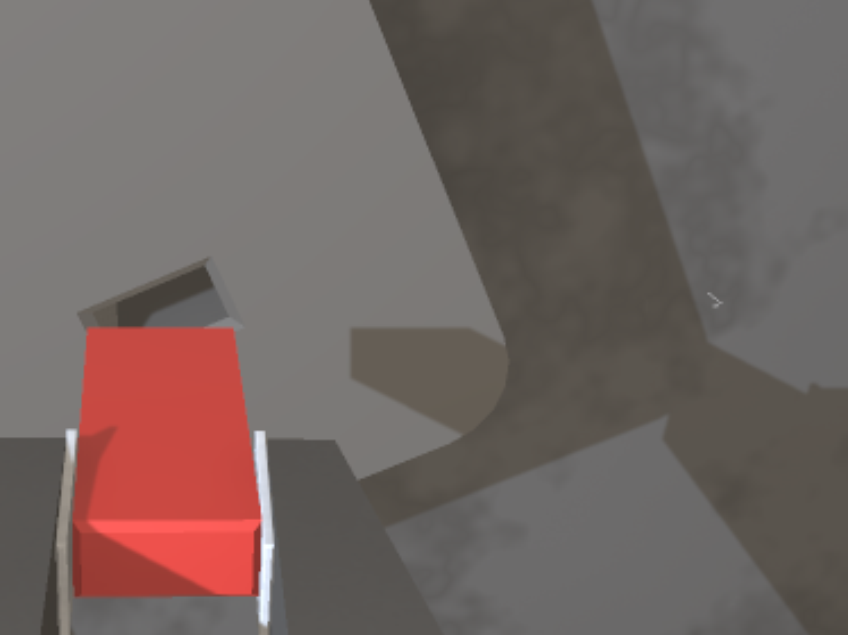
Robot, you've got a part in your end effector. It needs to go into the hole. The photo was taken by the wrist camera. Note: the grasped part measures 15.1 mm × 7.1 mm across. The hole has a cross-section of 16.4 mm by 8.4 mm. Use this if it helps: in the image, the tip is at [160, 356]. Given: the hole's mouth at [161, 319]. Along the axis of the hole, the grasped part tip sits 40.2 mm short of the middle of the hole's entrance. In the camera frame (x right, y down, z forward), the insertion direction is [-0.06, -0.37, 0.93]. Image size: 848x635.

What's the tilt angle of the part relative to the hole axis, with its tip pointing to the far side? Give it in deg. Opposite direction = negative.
3

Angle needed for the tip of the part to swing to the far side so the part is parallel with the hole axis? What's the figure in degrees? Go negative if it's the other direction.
-3

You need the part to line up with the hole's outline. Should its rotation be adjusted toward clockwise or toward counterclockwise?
It should be adjusted toward counterclockwise.

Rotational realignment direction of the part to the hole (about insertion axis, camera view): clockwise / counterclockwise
counterclockwise

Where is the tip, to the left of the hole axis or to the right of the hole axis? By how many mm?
Left, 0.5 mm

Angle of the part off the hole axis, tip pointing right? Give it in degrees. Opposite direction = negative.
1

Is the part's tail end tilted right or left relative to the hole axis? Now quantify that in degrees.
Left, 1°

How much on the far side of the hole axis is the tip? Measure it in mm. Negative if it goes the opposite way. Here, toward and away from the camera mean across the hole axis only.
-16.0

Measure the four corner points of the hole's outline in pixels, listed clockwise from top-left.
[92, 317], [205, 270], [230, 322], [118, 368]

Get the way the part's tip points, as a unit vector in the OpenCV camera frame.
[-0.04, -0.32, 0.95]

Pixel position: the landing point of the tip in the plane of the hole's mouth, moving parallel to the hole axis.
[149, 209]
